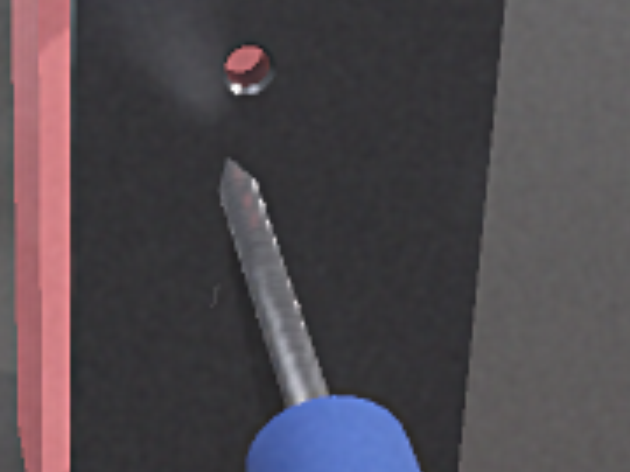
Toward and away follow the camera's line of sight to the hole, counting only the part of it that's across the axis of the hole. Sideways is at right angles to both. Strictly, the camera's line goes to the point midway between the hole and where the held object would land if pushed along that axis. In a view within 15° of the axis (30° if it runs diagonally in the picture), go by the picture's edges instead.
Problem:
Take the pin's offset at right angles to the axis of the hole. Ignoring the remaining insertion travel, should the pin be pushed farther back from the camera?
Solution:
No.
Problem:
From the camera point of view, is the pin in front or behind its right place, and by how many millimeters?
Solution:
Behind, 4 mm
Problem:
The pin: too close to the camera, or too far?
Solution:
Too far
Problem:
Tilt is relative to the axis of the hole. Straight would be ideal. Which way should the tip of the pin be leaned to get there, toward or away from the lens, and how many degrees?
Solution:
Away from the lens, 3°
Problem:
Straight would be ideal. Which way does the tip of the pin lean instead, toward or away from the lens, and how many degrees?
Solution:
Toward the lens, 3°
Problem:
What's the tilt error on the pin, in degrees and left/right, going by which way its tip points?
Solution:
2° right
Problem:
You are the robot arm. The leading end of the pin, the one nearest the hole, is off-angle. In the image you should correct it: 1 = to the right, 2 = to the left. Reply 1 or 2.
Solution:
2
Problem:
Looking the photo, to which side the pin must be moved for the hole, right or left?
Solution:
Right
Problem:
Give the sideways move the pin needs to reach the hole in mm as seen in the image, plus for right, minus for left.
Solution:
+4 mm
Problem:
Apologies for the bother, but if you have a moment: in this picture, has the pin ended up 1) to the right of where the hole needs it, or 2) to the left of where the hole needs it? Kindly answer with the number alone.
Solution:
2
